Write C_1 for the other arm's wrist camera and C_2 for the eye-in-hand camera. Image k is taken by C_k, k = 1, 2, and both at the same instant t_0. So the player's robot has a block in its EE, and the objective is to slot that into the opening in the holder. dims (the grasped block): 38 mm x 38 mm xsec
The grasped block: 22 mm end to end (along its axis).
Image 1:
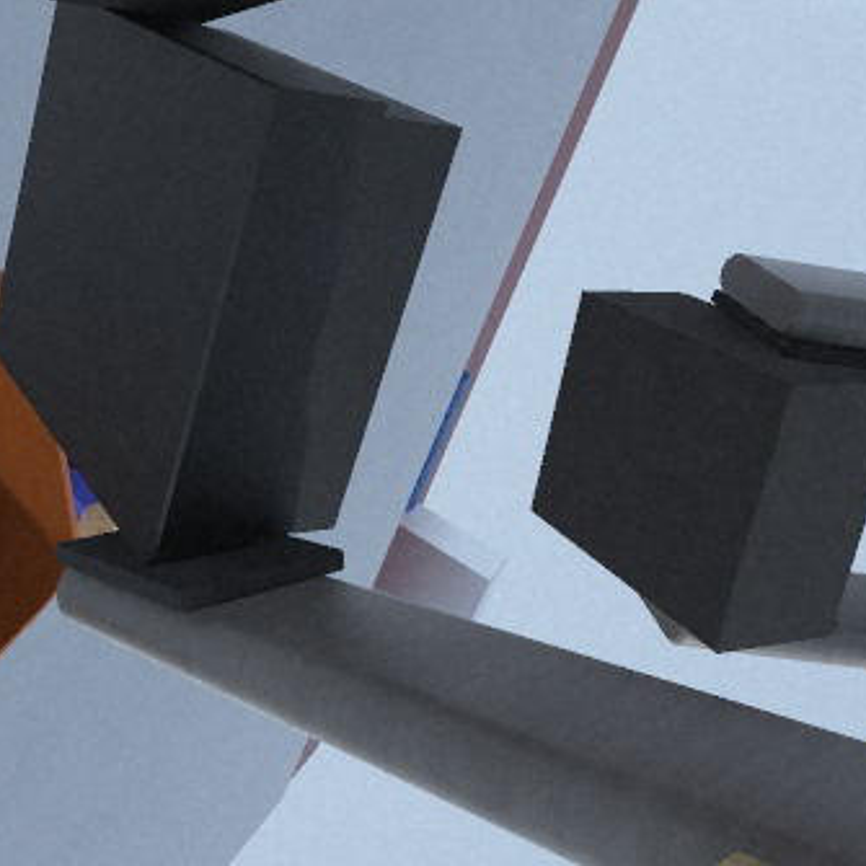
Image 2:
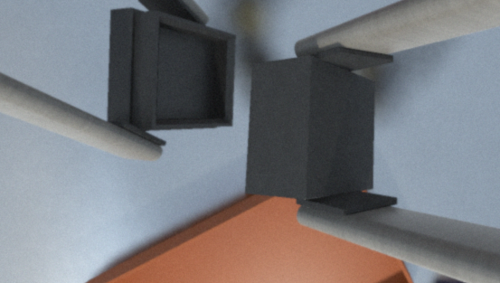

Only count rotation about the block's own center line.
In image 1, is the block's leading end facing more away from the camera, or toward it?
toward
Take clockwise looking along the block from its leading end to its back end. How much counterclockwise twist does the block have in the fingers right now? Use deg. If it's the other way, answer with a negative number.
5
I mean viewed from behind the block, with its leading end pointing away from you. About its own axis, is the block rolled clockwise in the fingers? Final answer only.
yes
